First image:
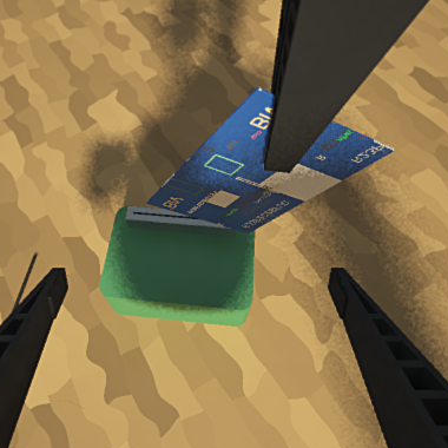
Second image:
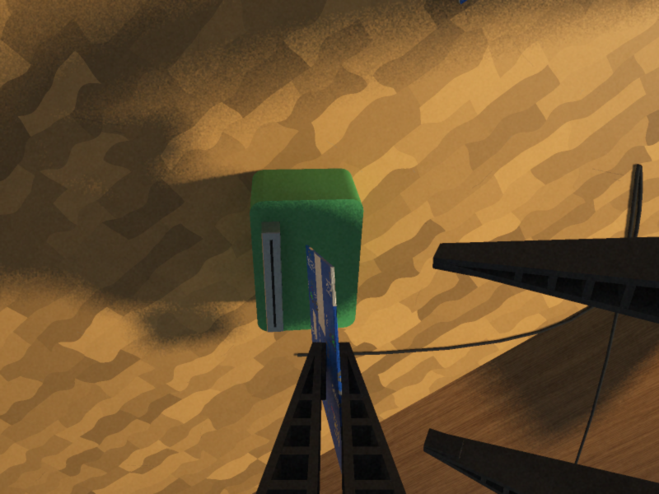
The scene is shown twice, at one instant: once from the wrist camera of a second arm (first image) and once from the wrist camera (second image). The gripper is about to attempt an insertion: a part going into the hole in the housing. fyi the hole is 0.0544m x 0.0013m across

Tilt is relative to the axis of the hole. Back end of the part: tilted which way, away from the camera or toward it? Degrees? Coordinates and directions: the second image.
Toward the camera, 29°
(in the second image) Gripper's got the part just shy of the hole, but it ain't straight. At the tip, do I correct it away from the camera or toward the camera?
Toward
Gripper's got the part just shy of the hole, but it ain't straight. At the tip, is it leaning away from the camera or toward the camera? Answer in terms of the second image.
Away
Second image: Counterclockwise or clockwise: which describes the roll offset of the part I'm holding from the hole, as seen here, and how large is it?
Counterclockwise, 2°.
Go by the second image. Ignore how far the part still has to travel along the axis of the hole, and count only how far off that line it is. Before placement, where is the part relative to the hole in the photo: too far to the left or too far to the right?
It's too far to the right.
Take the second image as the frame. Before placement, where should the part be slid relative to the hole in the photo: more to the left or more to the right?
It should be slid more to the left.
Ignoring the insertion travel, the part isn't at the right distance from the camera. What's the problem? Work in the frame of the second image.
It's too close to the camera.
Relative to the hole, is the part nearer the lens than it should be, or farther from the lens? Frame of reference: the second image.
Nearer
